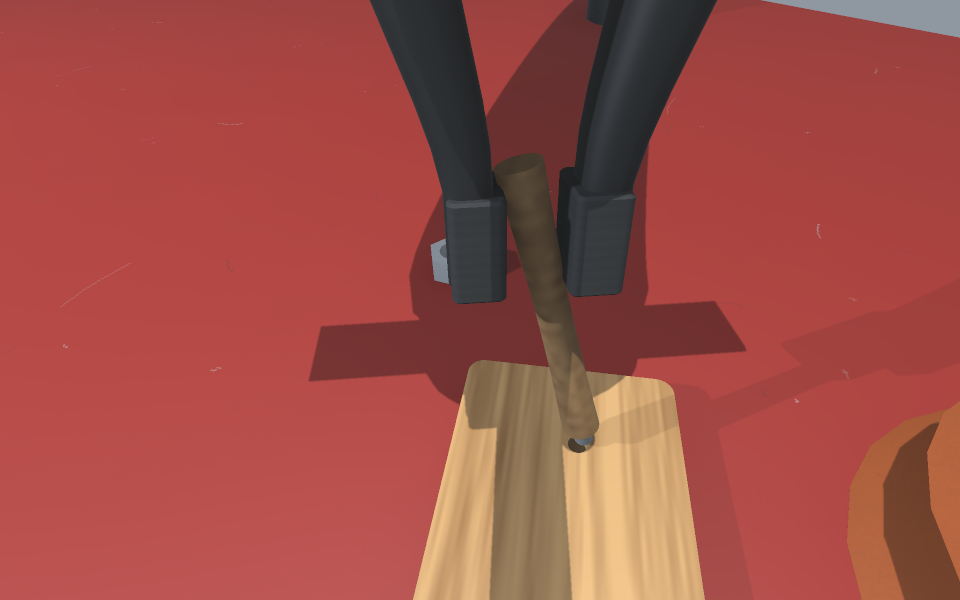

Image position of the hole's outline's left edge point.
(567, 442)
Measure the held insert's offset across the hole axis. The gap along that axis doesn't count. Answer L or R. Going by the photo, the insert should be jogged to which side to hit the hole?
L
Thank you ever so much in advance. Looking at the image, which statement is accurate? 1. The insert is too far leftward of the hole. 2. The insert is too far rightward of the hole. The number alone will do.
2
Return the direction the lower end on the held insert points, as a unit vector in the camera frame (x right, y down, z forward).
[0.27, 0.80, 0.54]
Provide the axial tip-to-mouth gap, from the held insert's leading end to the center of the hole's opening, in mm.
2.0 mm
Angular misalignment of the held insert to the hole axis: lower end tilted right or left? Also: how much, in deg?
right, 16 deg
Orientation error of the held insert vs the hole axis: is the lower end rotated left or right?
right
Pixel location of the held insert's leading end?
(584, 439)
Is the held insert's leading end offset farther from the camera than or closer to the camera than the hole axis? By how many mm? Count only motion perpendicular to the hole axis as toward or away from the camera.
farther, 0.5 mm
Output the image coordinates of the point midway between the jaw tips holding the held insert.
(531, 278)
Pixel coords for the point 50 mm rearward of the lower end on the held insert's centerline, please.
(538, 249)
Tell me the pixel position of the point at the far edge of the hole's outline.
(579, 436)
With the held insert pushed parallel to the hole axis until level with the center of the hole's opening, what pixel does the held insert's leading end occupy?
(583, 444)
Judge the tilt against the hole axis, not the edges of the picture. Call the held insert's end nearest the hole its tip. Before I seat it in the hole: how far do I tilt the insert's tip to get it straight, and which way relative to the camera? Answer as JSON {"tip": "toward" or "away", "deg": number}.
{"tip": "away", "deg": 3}
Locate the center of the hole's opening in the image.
(577, 444)
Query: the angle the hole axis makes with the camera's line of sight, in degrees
34 deg
